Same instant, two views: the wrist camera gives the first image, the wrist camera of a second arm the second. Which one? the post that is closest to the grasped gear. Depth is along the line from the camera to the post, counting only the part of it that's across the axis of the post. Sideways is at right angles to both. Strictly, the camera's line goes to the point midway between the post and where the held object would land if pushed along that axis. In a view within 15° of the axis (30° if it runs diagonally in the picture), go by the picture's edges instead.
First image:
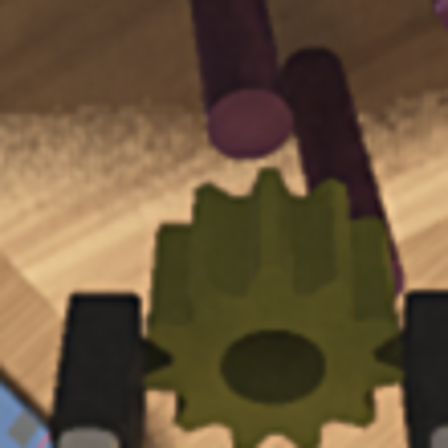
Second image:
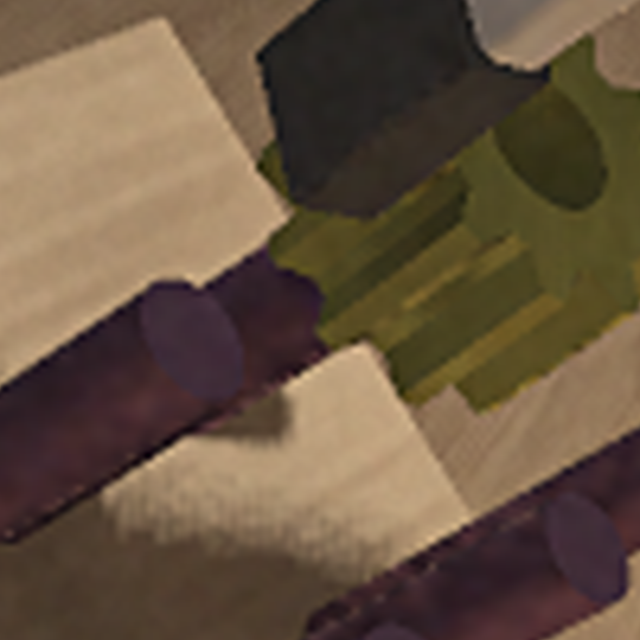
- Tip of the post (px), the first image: (249, 125)
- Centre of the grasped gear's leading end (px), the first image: (272, 265)
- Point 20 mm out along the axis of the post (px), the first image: (267, 226)
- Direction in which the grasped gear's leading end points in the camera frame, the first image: [-0.08, -0.60, 0.80]
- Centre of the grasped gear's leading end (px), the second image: (405, 250)
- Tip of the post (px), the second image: (193, 339)
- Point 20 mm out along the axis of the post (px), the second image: (370, 223)
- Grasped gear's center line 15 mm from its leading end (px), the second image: (535, 152)
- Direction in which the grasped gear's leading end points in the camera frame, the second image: [-0.66, 0.41, 0.63]
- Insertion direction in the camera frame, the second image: [-0.74, 0.40, 0.54]
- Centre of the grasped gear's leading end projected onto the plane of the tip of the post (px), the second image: (203, 380)
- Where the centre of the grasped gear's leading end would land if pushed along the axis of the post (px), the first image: (251, 149)

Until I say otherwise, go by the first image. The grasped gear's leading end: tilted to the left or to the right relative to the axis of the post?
Right

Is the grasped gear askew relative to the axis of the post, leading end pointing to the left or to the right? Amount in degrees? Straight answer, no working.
Right, 6°

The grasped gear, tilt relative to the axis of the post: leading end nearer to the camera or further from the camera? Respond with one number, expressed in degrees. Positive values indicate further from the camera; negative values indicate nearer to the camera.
1

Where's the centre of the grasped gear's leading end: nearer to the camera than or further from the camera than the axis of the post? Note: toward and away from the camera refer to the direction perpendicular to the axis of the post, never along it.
Further

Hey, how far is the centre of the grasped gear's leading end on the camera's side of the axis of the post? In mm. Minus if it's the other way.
-4

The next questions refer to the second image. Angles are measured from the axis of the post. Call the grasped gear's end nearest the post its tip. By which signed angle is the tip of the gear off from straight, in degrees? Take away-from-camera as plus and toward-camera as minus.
+5°
